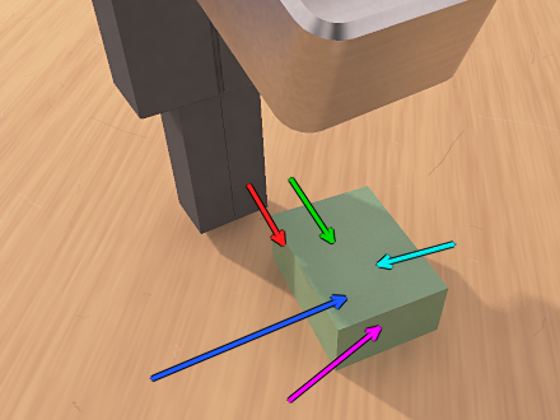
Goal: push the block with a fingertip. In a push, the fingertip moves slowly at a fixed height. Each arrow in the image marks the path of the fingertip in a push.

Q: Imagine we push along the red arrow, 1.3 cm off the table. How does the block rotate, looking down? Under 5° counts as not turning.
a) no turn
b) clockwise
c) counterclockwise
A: c

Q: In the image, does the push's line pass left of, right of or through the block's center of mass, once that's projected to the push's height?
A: Left of it

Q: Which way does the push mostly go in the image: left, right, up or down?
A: down

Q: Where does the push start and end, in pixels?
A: From [249, 185] to [282, 243]
